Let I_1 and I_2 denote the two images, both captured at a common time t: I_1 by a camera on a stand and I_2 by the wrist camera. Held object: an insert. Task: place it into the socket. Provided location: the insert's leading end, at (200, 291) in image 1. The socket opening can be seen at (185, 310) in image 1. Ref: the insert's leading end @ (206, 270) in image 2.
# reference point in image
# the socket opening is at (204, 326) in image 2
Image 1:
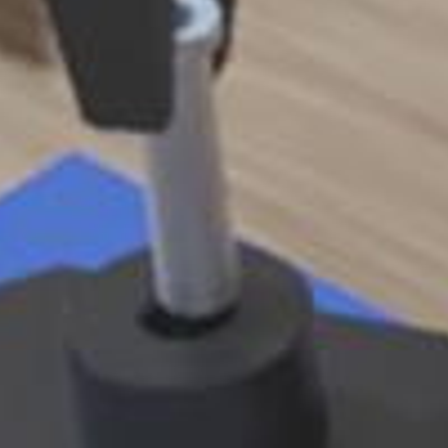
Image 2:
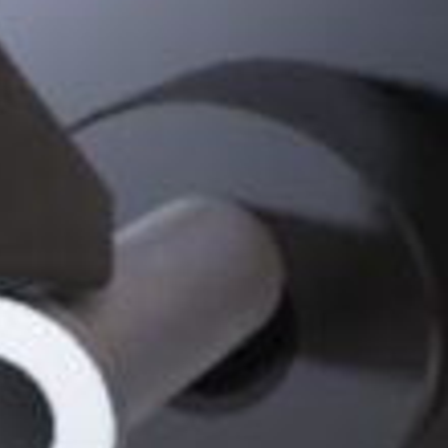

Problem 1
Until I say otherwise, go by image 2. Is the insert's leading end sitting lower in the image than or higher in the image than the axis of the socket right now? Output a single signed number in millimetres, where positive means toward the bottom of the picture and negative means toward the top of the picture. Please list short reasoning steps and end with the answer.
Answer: Tip at (206, 270), socket at (204, 326)
Gap along the axis ≈ 0.2 mm
Pushed straight in, it lands at (207, 270)
Its miss has a component of 56.7 px toward the top of the picture
Scale that way ≈ 20.16 px/mm
Offset = 56.7 / 20.16 = 2.8 mm
Answer: -2.8
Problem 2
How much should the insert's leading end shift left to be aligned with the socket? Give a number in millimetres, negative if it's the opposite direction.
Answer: 0.4
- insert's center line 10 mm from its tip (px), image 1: (187, 200)
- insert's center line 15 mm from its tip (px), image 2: (105, 339)
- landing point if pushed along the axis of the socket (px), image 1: (200, 292)
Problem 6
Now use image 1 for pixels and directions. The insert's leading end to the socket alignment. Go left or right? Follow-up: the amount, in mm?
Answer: 1.5 mm left
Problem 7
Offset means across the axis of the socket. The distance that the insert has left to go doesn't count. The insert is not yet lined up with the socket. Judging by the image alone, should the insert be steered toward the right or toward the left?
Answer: Toward the left
